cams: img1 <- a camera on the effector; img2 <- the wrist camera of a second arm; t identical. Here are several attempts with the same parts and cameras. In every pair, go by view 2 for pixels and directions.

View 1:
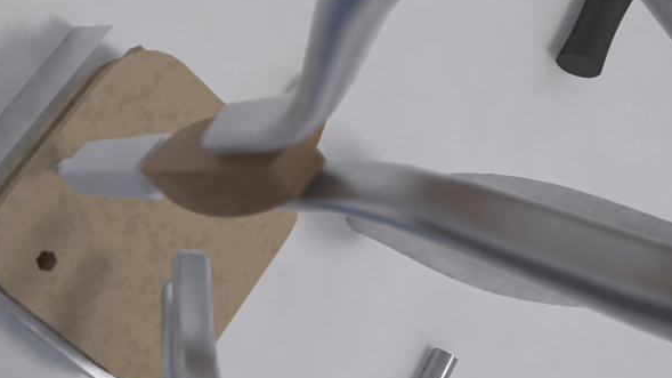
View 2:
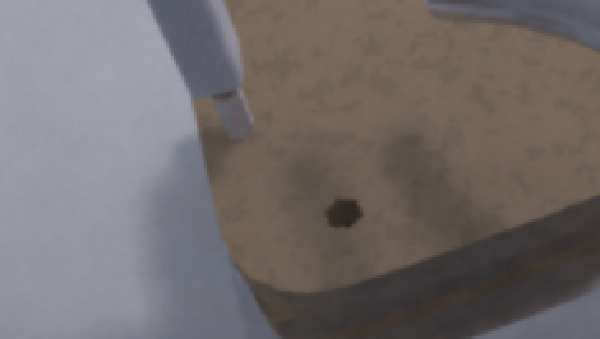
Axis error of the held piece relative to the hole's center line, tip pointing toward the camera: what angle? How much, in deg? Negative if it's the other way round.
0.0
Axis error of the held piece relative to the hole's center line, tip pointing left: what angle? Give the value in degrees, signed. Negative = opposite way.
0.2
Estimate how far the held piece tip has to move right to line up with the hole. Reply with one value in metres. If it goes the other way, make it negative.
0.0089
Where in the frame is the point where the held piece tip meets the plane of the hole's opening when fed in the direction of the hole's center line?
(242, 131)

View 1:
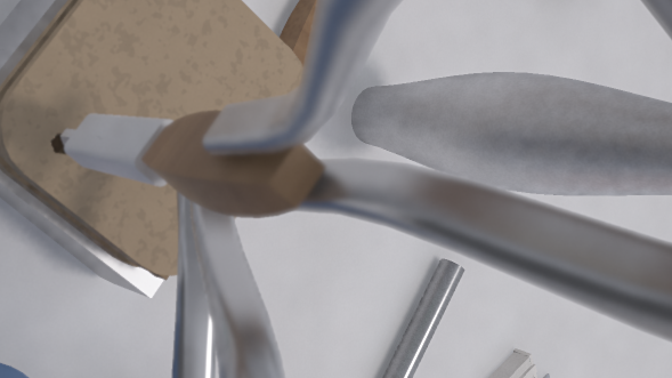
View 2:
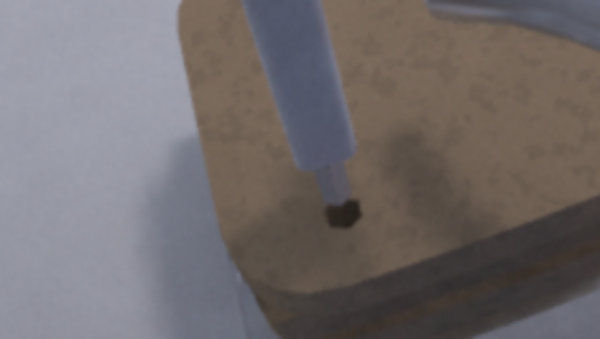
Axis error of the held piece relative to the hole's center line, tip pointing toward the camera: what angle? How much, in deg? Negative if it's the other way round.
-3.3
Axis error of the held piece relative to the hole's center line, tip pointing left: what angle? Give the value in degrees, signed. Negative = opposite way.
2.1
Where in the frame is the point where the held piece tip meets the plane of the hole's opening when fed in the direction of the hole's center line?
(339, 201)

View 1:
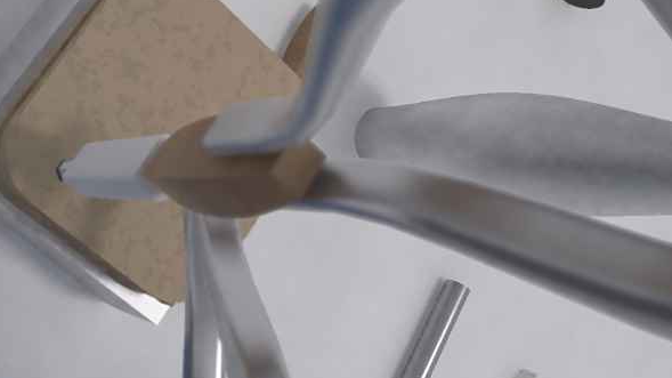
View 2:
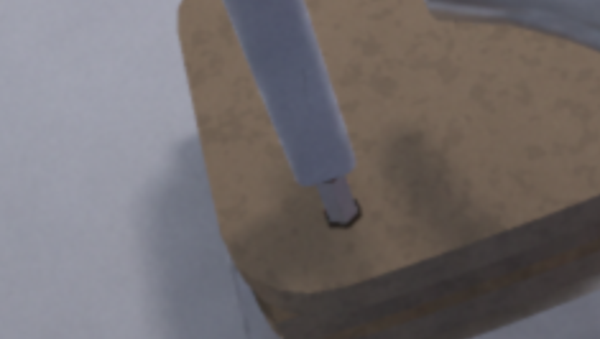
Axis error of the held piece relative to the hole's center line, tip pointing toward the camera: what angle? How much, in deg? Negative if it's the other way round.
0.1
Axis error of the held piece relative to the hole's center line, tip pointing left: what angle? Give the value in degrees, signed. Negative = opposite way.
-0.1
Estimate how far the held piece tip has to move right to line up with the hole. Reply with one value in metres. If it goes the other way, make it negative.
0.0000
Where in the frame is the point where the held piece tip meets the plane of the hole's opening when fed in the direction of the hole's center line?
(342, 211)

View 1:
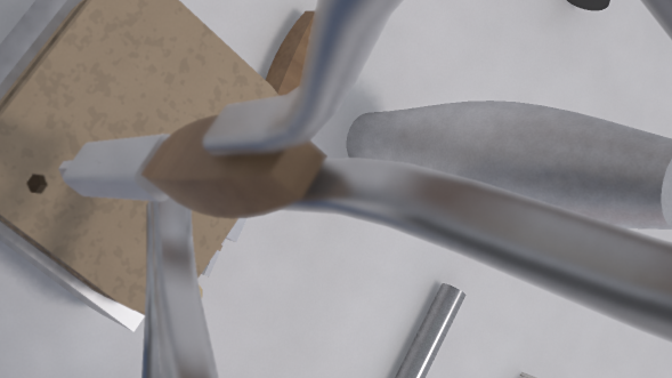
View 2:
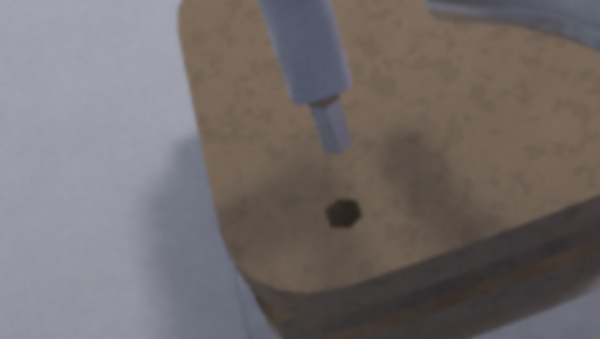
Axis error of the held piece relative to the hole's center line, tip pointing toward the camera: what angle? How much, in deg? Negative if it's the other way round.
2.1
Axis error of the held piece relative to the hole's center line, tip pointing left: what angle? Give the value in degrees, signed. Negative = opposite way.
1.2
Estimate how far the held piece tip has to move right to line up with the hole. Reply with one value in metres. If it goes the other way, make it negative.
-0.0024
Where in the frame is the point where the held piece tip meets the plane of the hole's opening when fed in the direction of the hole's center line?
(347, 173)
